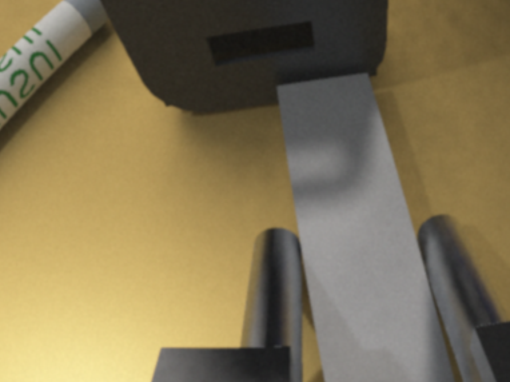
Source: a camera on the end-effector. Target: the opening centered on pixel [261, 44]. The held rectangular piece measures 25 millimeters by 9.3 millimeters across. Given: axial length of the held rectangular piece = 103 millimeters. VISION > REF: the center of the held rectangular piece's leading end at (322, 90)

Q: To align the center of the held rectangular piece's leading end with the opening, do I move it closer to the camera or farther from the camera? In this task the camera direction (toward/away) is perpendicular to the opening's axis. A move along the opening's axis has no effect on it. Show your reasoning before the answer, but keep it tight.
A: Tip at (322, 90), opening at (261, 44)
Gap along the axis ≈ 2.4 mm
Pushed straight in, it lands at (321, 83)
Its miss has a component of 46.4 px farther from the camera
Scale that way ≈ 2.53 px/mm
Offset = 46.4 / 2.53 = 18.3 mm
Final answer: Closer
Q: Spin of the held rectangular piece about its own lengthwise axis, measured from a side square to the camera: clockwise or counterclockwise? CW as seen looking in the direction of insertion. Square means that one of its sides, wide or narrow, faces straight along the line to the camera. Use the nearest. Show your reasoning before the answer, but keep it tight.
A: Across its tip, its midline runs from (278, 97) to (366, 84)
Square to the camera, that would run from (279, 100) to (366, 80)
So it's rolled about 6° clockwise
Final answer: Clockwise
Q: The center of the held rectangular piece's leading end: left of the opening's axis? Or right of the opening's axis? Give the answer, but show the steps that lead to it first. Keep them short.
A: Tip at (322, 90), opening at (261, 44)
Gap along the axis ≈ 2.4 mm
Pushed straight in, it lands at (321, 83)
Its miss has a component of 55.5 px right
Scale that way ≈ 3.75 px/mm
Offset = 55.5 / 3.75 = 14.8 mm
Final answer: Right
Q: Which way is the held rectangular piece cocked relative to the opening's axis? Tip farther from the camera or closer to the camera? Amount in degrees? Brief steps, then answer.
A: If it were straight, the held rectangular piece would be seen about 51° from end-on
It's seen about 50° from end-on
Its rear end leans 51 - 50 = 1° closer to the camera, so its tip points farther from the camera
Final answer: 1 deg farther
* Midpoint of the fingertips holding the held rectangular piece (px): (359, 243)
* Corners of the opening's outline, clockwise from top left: (205, 37), (311, 20), (315, 51), (215, 66)
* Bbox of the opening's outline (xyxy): [205, 20, 315, 66]
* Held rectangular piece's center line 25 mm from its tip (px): (339, 166)
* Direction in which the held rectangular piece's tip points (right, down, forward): [-0.18, -0.80, 0.57]
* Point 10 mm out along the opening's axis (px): (263, 73)
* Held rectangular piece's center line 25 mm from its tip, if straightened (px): (335, 167)
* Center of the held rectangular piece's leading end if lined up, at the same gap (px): (261, 50)
